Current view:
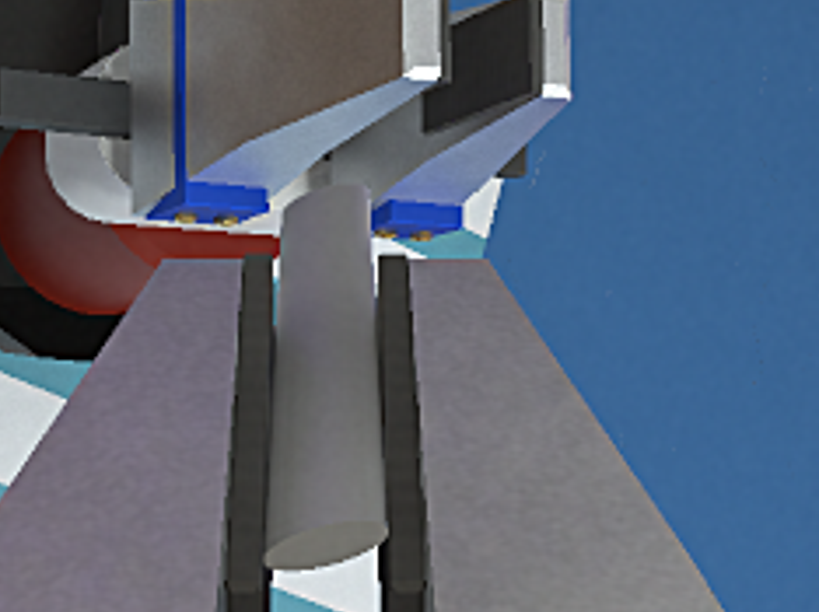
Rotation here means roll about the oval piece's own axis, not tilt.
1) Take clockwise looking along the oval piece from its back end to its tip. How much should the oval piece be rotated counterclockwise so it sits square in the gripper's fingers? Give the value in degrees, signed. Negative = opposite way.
-19
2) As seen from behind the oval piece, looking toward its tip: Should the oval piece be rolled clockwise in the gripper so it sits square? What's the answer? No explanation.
Yes
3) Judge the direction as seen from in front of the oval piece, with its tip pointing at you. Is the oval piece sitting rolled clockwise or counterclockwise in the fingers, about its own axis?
Clockwise
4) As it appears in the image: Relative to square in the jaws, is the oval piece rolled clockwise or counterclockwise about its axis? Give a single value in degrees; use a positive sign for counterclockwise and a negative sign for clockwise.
19
